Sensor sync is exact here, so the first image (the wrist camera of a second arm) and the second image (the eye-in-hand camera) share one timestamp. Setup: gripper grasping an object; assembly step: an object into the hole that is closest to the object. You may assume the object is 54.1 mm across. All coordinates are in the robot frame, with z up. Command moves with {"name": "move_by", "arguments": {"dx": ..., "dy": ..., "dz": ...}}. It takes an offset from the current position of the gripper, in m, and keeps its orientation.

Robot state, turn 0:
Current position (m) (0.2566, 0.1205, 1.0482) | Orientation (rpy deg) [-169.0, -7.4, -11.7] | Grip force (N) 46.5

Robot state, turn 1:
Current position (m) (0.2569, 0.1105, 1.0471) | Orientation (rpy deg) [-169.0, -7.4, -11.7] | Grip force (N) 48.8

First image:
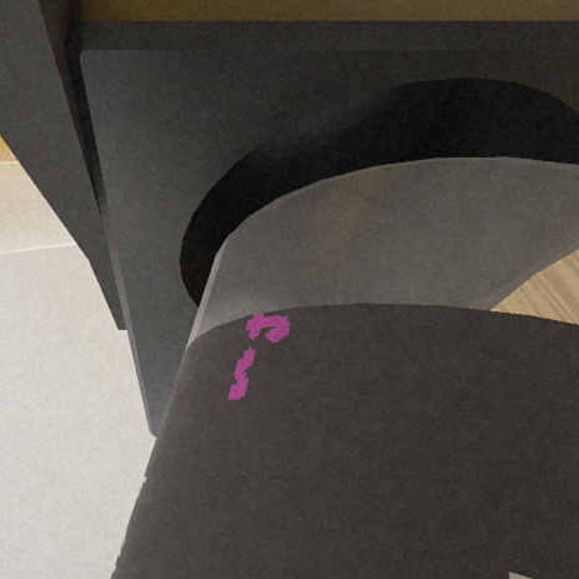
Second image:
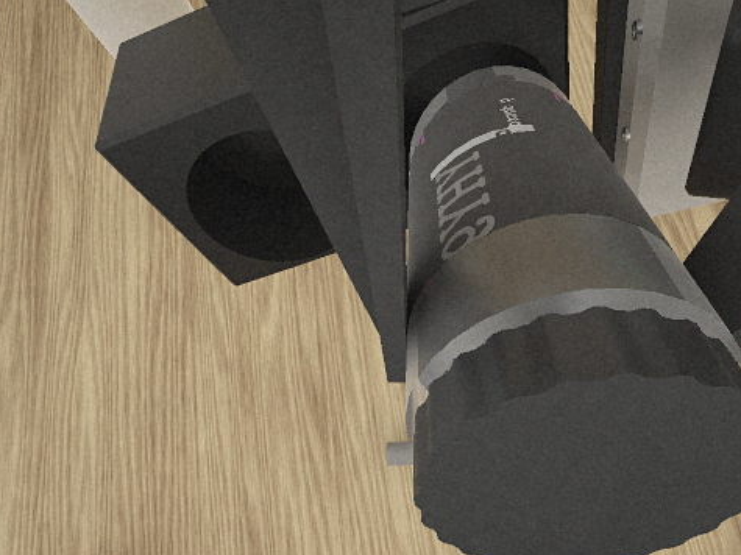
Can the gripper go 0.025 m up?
{"name": "move_by", "arguments": {"dx": 0.0000, "dy": 0.0000, "dz": 0.0250}}

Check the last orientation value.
[-169.0, -7.4, -11.7]

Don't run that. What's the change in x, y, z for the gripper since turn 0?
(0.0003, -0.0100, -0.0011)
